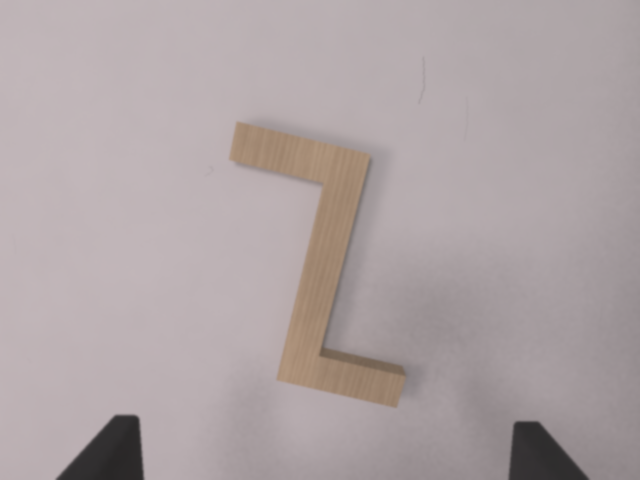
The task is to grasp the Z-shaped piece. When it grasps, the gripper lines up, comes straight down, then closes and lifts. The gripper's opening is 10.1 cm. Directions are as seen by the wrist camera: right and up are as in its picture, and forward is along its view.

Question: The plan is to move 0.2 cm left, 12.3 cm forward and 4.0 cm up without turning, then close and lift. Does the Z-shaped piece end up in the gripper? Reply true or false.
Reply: true

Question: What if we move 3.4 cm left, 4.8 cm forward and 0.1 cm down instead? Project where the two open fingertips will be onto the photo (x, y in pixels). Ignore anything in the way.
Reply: [100, 395] and [367, 399]

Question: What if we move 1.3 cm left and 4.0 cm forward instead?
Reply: [148, 400] and [429, 405]
